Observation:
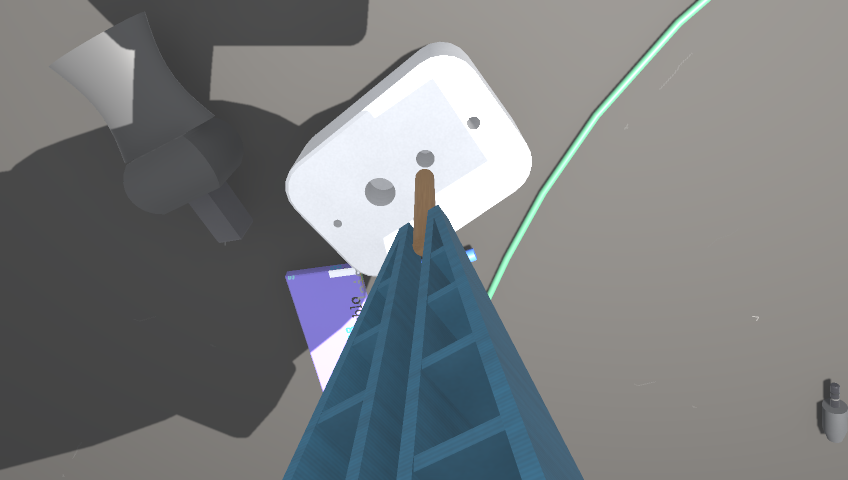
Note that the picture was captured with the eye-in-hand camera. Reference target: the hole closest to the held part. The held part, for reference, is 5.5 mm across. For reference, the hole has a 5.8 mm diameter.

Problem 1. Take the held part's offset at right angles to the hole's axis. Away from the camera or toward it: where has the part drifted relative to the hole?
Away from it
